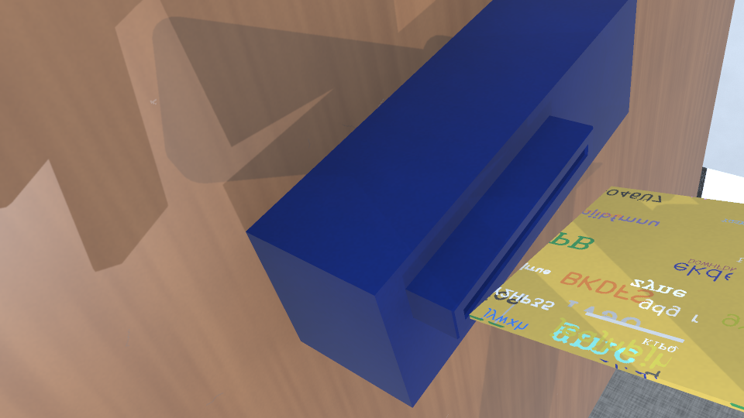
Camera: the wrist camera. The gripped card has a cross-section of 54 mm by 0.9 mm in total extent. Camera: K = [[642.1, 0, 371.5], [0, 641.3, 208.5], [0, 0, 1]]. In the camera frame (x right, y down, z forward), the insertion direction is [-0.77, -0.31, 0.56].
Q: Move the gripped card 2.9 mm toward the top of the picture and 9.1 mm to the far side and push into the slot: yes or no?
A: No. Tilt the gripped card's tail end 7 deg toward the bottom of the picture and 11 deg to the far side, pivoting on its tip. Roll it 13 deg counterclockwise, as seen from its tail end. Then make that move, and slide it straight in.
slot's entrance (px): x=532, y=224
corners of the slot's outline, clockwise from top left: x=587, y=147, x=586, y=154, x=466, y=316, x=465, y=309
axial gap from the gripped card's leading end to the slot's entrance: 8.1 mm
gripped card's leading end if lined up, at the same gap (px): x=566, y=236
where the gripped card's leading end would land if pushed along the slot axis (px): x=512, y=231
